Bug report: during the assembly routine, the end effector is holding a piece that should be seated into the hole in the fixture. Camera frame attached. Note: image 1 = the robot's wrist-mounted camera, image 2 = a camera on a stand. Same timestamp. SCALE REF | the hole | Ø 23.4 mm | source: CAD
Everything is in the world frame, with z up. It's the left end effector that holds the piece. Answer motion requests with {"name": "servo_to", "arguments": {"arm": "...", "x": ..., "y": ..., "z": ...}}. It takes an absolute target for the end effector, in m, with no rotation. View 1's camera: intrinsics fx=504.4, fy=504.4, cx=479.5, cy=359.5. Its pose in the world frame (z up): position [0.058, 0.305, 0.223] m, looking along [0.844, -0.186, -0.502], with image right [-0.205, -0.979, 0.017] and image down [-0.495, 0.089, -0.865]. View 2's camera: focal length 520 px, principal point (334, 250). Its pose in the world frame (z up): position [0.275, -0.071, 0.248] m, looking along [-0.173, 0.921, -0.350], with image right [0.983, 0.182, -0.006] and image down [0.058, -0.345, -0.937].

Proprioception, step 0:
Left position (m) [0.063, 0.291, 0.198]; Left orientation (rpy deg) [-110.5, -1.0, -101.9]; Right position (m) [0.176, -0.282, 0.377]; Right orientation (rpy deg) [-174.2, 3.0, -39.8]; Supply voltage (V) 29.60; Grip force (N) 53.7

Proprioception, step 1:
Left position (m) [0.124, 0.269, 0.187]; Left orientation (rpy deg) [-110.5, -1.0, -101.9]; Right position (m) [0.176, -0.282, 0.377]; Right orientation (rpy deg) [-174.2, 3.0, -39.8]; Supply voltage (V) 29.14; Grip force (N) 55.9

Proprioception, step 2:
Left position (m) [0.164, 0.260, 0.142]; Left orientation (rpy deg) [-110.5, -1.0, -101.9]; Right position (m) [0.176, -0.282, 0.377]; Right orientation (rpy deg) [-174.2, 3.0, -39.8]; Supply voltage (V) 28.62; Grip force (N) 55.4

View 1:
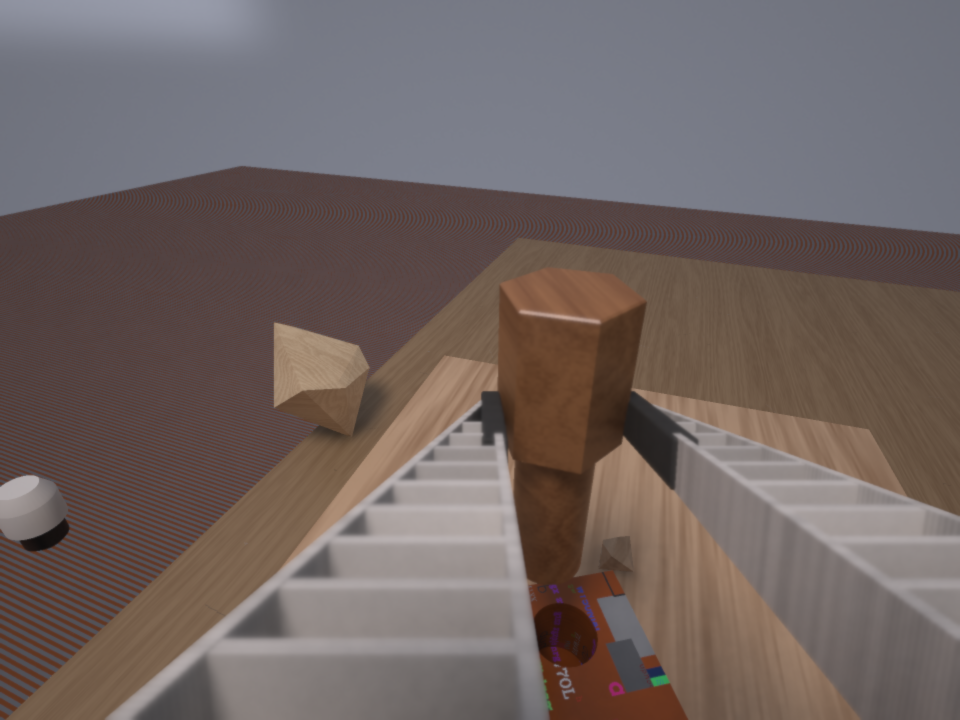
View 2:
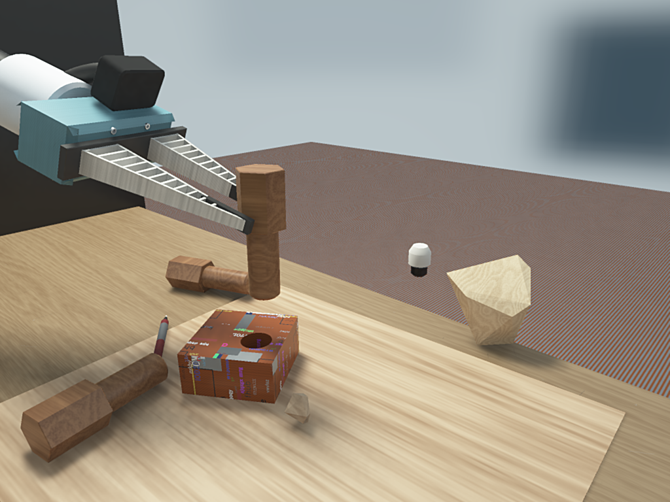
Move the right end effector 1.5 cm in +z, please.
{"name": "servo_to", "arguments": {"arm": "right", "x": 0.176, "y": -0.282, "z": 0.392}}
